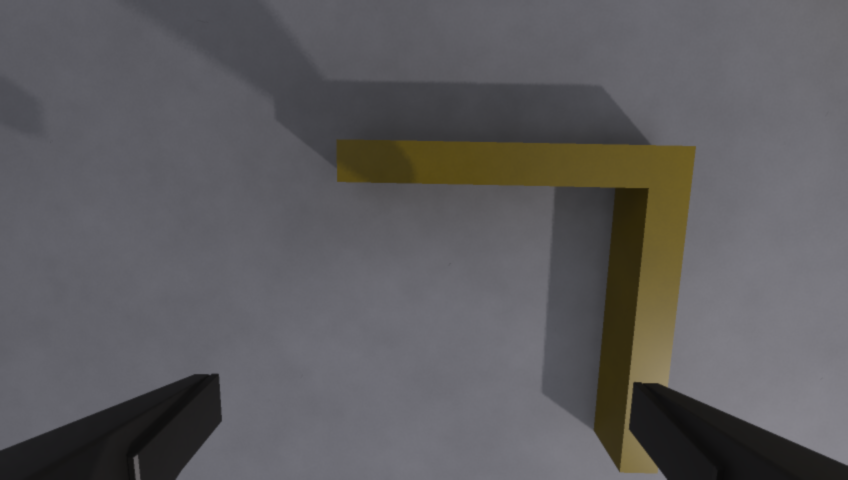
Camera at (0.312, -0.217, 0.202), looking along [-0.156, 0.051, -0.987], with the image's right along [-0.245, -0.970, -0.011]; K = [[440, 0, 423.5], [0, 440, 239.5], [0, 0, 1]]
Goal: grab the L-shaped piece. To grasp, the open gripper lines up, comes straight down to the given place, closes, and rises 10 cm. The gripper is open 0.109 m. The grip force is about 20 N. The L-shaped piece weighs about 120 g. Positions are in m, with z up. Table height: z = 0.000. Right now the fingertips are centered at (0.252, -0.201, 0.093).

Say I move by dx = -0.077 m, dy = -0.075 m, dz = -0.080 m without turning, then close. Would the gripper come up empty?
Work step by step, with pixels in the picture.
Open fingertips: (506, 420) and (741, 425)
Their height above the table: 0.013 m
Way in: clear.
The fingers overlap it by 0.018 m from their tips.
Width at the pads: 0.015 m
Once gripped, the pads press on it head-on.
Weight: about 120 g
Center of mass: (569, 242), 0.091 m horizontally from the middle of where it's gripped
The pads can hold that.
Answer: No

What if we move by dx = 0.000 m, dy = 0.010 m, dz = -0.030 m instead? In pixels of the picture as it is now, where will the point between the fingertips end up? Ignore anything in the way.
(397, 360)

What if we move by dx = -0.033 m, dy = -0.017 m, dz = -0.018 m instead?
(501, 452)
